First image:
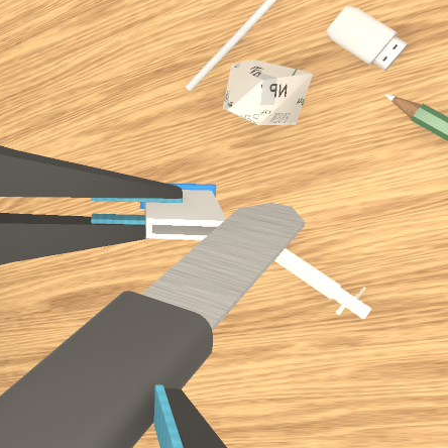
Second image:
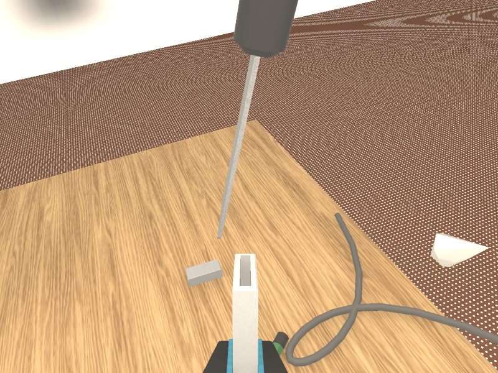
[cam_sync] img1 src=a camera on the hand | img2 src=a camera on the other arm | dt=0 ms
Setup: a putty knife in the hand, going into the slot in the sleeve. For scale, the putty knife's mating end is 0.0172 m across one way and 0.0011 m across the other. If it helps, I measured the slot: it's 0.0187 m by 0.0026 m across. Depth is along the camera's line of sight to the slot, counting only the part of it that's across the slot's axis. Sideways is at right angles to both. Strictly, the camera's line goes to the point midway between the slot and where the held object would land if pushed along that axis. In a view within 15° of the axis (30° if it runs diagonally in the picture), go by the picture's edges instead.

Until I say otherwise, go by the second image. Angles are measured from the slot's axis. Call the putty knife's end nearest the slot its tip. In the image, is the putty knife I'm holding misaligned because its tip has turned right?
No

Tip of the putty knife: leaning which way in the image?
Left

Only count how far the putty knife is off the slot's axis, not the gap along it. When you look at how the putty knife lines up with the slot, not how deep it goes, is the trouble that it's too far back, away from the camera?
Yes

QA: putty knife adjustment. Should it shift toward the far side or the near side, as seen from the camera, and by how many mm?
Near side, 24.9 mm

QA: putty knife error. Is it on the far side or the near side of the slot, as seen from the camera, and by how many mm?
Far side, 24.9 mm

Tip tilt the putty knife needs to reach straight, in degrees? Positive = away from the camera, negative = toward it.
-31.9°

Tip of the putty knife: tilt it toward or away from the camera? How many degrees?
Toward, 31.9°

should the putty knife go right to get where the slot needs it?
yes

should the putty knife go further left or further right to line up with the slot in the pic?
further right

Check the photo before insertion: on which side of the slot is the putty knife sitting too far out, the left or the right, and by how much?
The left, 7.2 mm

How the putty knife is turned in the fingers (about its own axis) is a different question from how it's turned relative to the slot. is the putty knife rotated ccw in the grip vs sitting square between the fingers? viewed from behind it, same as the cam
yes

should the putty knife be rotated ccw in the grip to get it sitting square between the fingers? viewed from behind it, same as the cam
no

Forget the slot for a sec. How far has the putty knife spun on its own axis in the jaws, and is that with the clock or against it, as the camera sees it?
5.8 degrees against the clock
